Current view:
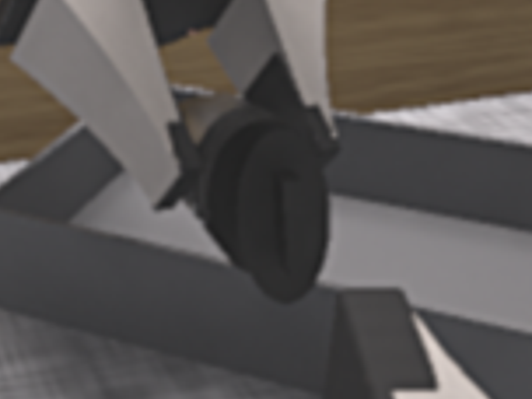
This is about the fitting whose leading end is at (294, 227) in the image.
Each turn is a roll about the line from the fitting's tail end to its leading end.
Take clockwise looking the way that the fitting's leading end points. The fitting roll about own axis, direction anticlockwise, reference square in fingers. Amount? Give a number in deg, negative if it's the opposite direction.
-5

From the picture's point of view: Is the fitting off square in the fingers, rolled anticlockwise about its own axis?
yes

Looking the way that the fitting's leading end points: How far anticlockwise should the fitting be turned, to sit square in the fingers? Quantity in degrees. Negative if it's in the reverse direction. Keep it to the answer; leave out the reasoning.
5
